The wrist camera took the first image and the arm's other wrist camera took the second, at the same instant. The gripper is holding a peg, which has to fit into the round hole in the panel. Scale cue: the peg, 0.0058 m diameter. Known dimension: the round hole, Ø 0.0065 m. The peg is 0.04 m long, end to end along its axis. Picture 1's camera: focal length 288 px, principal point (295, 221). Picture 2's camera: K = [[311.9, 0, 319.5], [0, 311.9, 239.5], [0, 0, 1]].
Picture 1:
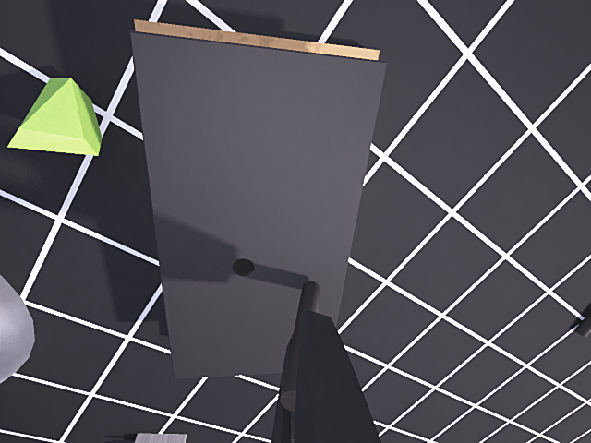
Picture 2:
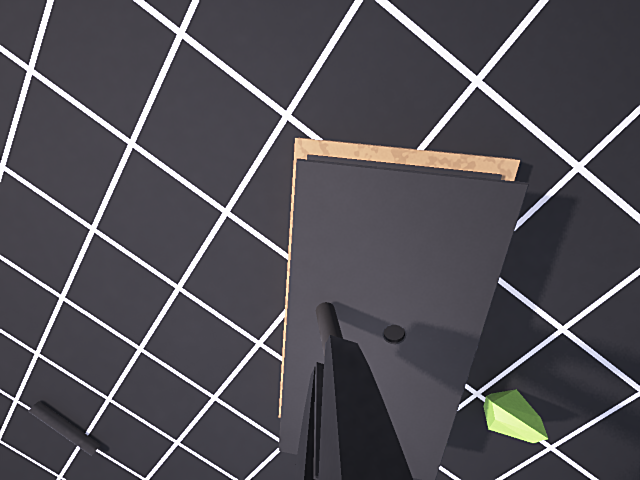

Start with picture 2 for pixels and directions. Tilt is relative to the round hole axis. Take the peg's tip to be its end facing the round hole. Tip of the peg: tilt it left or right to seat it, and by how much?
Right by 15°
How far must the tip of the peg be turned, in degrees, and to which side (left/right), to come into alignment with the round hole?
15 degrees, right
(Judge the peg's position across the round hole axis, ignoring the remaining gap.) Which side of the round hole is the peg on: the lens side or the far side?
the lens side
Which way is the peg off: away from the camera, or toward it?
toward
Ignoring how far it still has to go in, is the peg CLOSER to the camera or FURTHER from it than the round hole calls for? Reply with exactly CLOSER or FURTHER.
CLOSER
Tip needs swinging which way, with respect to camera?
Away from the camera.
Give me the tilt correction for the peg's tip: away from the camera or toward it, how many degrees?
Away from the camera, 6°
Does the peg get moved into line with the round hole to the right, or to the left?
right
